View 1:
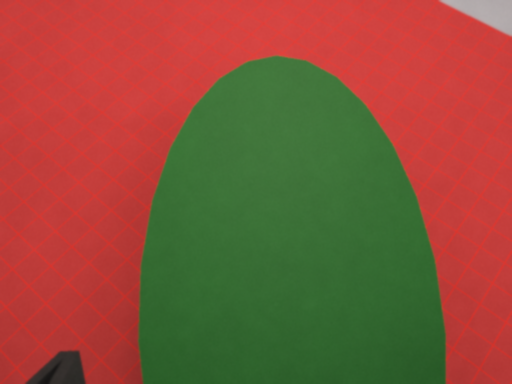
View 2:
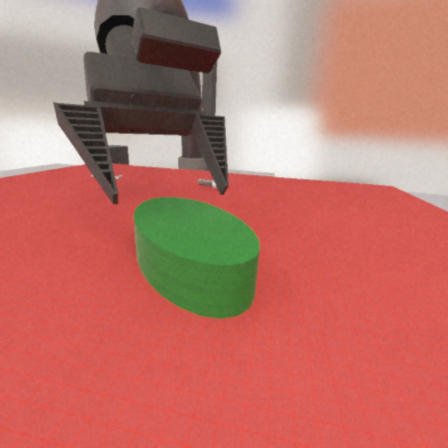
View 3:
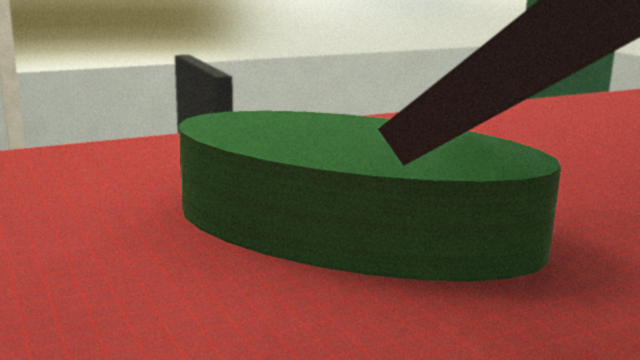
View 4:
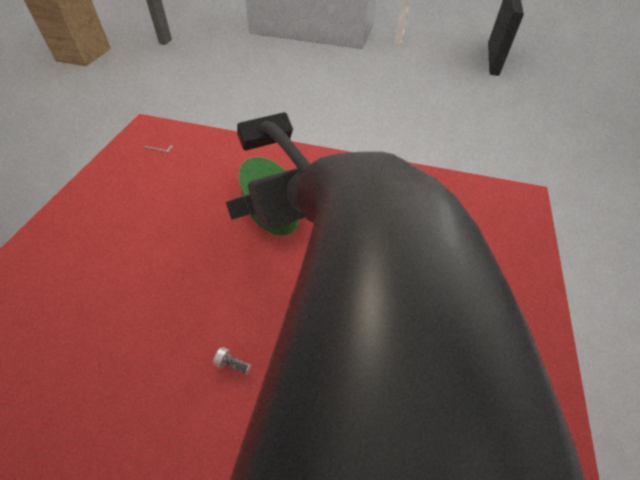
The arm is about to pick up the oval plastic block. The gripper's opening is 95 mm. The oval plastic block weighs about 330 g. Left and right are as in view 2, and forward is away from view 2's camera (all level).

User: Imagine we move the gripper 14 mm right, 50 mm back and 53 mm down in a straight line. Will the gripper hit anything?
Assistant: Yes
